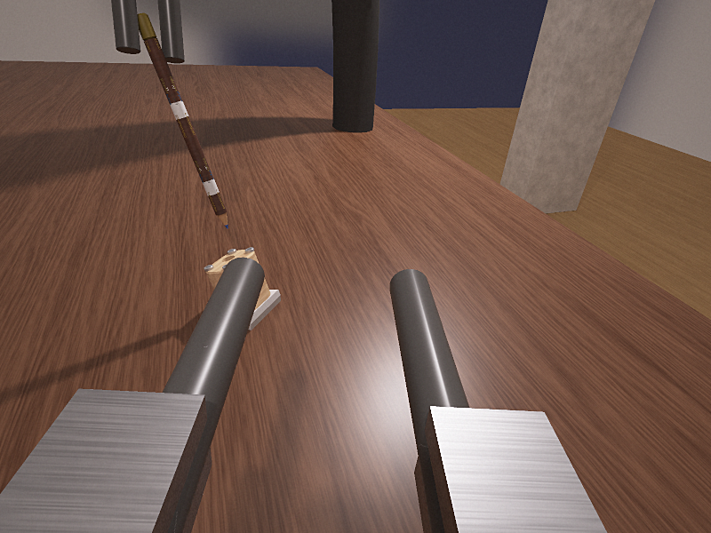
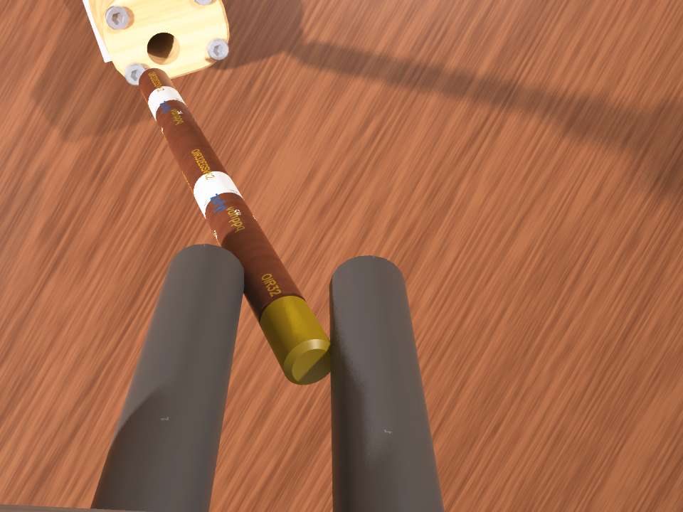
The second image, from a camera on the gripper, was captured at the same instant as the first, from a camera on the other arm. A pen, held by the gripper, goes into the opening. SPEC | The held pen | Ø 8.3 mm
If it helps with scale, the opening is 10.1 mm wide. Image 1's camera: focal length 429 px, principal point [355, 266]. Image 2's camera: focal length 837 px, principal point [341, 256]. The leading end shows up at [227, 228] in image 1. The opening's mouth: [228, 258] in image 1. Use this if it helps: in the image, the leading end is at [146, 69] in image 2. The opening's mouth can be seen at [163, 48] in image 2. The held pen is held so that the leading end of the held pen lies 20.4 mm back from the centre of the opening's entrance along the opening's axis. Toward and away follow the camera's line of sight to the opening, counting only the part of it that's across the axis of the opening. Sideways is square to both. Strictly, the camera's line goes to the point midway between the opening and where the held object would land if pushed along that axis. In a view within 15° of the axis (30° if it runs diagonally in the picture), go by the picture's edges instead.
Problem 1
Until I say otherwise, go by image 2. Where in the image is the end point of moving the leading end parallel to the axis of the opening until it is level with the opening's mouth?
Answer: [134, 47]
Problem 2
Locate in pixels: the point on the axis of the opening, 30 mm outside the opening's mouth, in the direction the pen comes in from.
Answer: [184, 81]
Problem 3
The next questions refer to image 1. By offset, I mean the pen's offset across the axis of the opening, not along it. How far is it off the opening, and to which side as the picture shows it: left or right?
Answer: 8 mm to the right
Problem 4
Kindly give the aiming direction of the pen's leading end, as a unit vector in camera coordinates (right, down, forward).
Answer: [0.26, 0.88, 0.40]
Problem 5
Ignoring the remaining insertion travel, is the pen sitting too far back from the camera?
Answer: Yes.
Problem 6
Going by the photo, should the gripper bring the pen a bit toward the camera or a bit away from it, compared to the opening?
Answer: A bit toward the camera, 4 mm.
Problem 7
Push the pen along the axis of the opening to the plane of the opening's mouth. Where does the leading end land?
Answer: [237, 253]
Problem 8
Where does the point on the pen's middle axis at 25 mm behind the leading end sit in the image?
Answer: [214, 195]
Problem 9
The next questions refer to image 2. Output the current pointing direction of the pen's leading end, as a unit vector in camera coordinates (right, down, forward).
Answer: [-0.36, -0.49, 0.79]
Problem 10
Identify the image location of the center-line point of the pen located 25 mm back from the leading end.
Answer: [163, 99]
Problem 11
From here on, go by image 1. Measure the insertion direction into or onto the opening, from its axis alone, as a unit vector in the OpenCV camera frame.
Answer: [0.26, 0.88, 0.40]
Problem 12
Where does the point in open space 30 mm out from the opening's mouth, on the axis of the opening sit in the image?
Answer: [212, 220]
